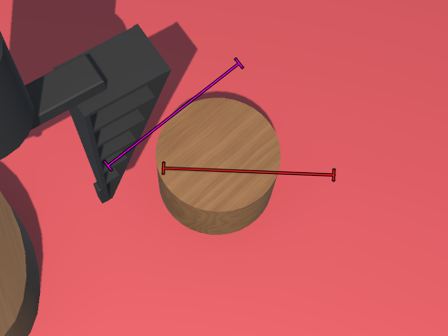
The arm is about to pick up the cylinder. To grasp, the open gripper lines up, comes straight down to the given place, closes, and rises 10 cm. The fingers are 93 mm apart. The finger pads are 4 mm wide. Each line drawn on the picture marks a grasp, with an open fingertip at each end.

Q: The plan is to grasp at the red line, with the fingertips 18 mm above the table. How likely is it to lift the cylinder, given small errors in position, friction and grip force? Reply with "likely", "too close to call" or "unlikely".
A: unlikely
